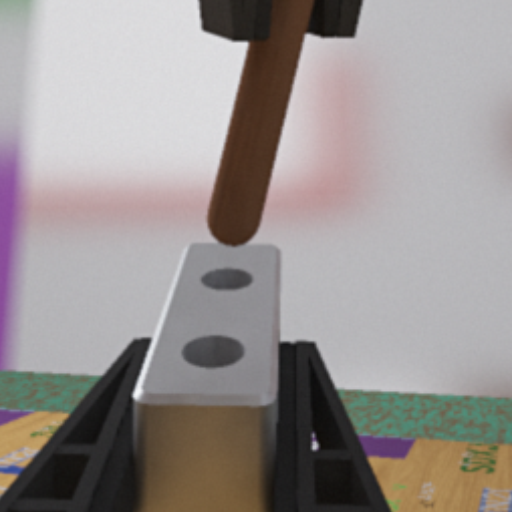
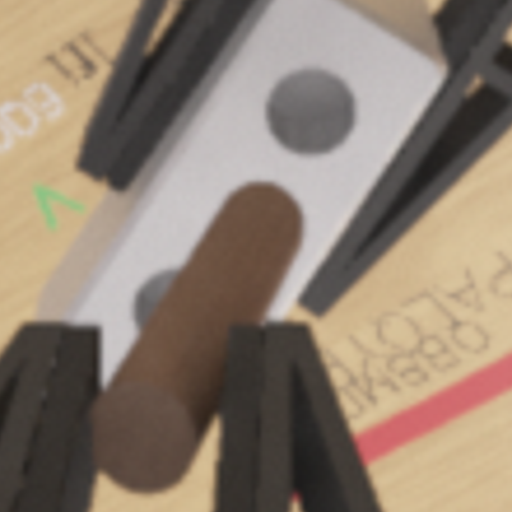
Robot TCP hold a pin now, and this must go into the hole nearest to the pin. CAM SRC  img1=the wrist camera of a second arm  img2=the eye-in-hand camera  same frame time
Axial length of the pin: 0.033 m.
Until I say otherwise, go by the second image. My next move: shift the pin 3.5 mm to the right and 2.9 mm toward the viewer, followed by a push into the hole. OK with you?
Not yet. Swing the pin's rear end 13 deg to the right and 4 deg away from the viewer, pivoting on its leading end. Then make that move, and guide it straight in.
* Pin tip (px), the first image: (227, 244)
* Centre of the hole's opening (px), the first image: (213, 351)
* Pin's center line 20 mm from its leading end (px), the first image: (266, 82)
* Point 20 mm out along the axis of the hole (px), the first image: (215, 180)
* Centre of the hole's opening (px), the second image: (311, 112)
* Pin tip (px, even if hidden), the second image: (270, 210)
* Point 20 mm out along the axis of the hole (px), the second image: (319, 227)
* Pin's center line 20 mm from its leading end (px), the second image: (200, 333)
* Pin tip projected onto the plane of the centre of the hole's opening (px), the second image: (269, 149)
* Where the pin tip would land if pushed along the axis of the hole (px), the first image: (226, 332)
